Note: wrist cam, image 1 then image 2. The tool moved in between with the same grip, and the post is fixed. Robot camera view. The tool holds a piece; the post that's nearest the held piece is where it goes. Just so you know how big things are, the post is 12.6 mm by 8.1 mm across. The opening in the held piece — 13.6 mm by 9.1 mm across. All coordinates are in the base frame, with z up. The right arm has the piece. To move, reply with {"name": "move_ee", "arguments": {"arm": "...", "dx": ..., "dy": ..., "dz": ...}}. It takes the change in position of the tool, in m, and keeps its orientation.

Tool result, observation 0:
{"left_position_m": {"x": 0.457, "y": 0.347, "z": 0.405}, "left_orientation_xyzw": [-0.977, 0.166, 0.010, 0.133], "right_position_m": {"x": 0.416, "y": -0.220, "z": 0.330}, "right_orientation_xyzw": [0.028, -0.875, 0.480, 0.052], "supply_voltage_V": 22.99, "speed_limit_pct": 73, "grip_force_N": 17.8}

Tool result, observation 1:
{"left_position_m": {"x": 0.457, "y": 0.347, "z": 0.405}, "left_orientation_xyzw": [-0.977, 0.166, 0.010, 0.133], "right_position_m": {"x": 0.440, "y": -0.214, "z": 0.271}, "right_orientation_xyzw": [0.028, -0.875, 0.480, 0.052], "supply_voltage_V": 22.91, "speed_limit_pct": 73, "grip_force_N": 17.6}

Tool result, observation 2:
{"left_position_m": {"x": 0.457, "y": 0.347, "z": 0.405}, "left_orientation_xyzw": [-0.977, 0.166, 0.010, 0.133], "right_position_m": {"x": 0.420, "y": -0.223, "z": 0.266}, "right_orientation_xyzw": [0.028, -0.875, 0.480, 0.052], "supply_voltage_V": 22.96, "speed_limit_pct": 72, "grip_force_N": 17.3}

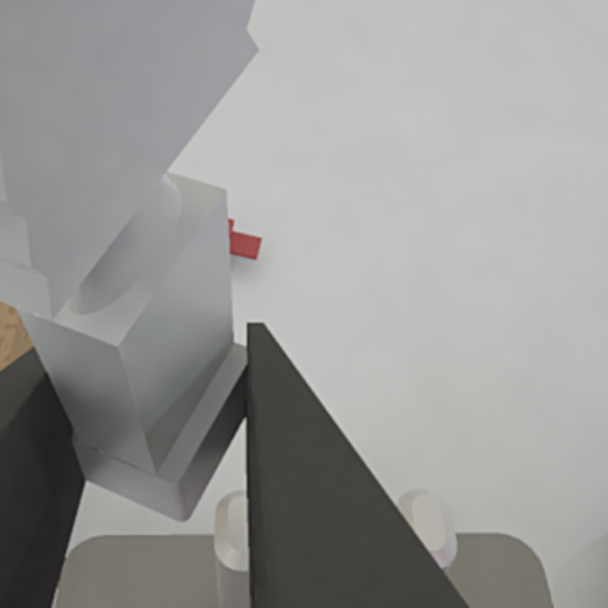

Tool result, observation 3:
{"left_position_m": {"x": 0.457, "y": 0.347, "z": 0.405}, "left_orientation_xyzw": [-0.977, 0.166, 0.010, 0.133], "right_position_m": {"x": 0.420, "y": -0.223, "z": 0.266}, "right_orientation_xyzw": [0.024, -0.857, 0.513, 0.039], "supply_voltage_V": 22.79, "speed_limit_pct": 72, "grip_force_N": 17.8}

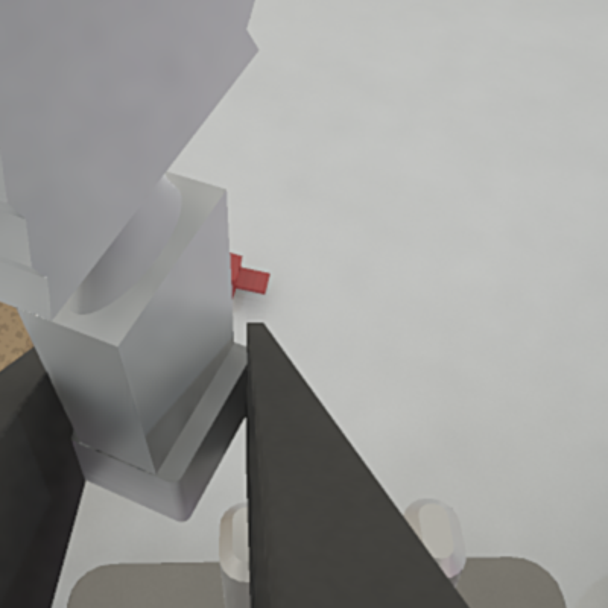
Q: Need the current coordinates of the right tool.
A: {"x": 0.420, "y": -0.223, "z": 0.266}
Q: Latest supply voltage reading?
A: 22.79 V
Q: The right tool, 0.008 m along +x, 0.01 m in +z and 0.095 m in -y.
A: {"name": "move_ee", "arguments": {"arm": "right", "dx": 0.008, "dy": -0.095, "dz": 0.010}}
